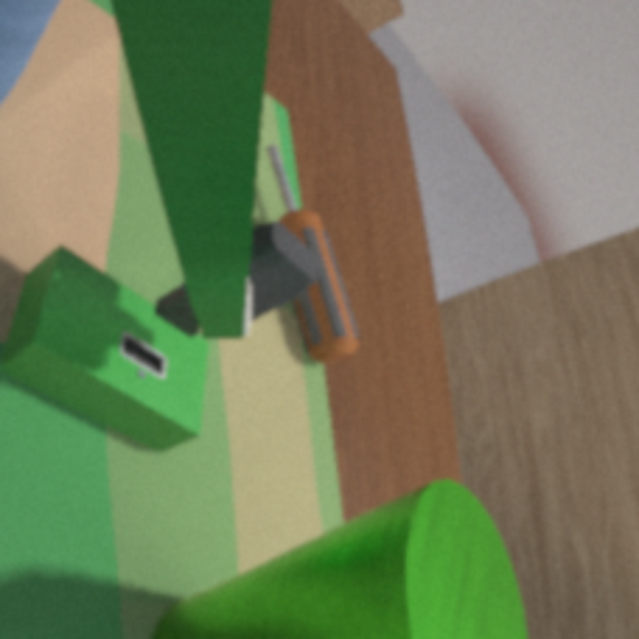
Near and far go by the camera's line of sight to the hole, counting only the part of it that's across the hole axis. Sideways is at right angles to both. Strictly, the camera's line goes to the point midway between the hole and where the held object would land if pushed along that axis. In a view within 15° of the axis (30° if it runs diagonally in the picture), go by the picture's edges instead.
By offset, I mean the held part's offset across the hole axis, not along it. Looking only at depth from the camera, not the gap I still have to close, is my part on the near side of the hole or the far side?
It's on the far side.

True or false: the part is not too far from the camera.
False

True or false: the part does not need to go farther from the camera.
True

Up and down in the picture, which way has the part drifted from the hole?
Up

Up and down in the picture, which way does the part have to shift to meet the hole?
Down
